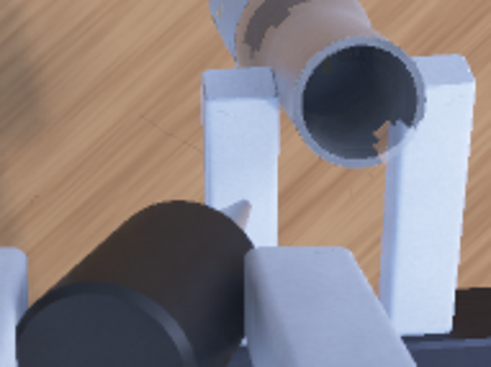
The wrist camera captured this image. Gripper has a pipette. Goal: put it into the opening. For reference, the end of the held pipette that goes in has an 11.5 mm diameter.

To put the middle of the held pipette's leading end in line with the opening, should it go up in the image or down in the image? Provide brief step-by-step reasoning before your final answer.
Tip at (243, 206), opening at (359, 103)
Gap along the axis ≈ 11.4 mm
Pushed straight in, it lands at (237, 189)
Its miss has a component of 86.8 px down in the image
Scale that way ≈ 6.37 px/mm
Offset = 86.8 / 6.37 = 13.6 mm
Answer: Up
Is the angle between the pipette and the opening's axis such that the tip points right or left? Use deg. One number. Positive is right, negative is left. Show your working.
Tip at (243, 206)
50 mm back along its center line: (163, 302)
If it were straight, that would be at (279, 308)
The difference has a component of 115.2 px left
At about 8.59 px/mm, that's 115.2 / 8.59 = 13.4 mm
Its tail end leans asin(13.4 / 50) = 16° that way, so its tip points right
Answer: 16
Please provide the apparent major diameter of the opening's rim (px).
118 px
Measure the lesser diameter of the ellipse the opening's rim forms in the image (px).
112 px
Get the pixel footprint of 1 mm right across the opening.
6.5
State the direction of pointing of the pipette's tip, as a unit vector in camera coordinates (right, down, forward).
[0.28, -0.26, 0.92]
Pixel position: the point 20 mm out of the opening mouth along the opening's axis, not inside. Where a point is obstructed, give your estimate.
(382, 127)
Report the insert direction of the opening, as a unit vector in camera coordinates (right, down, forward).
[0.01, -0.27, 0.96]
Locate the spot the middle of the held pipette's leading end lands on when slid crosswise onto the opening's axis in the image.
(371, 116)
